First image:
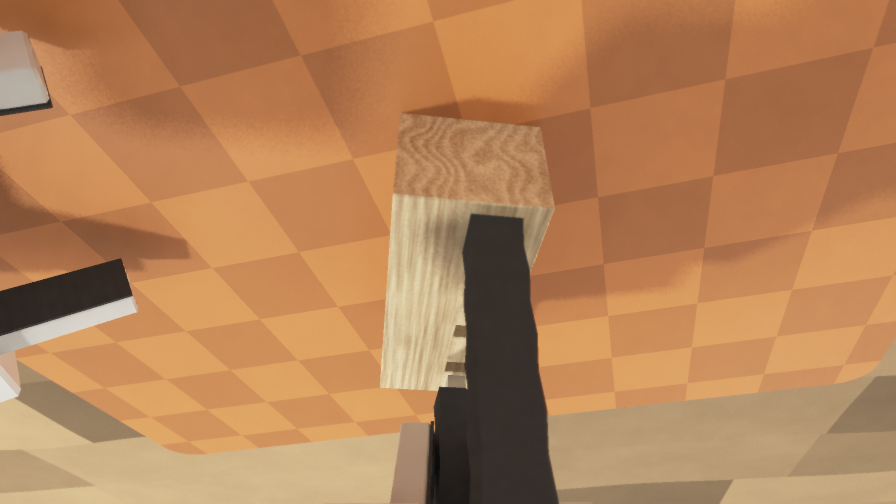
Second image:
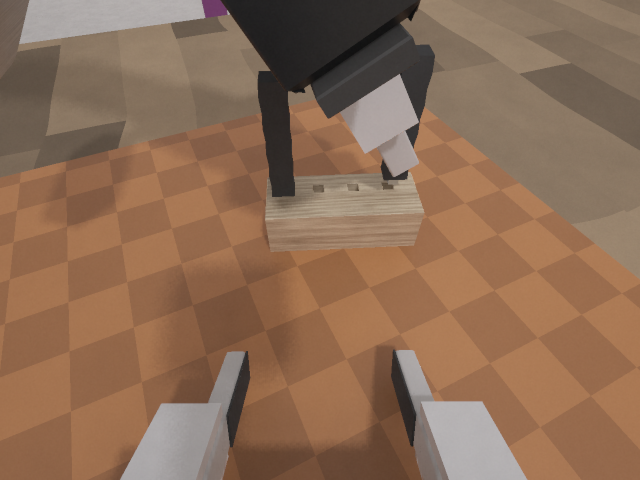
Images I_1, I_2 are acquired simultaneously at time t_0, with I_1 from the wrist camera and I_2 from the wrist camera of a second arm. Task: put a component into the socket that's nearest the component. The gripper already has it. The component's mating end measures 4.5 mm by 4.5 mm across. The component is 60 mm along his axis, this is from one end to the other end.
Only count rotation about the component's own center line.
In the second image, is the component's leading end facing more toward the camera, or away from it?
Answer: away

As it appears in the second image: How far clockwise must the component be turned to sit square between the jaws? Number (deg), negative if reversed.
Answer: -9

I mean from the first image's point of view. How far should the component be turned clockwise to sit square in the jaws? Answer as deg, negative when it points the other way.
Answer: -9
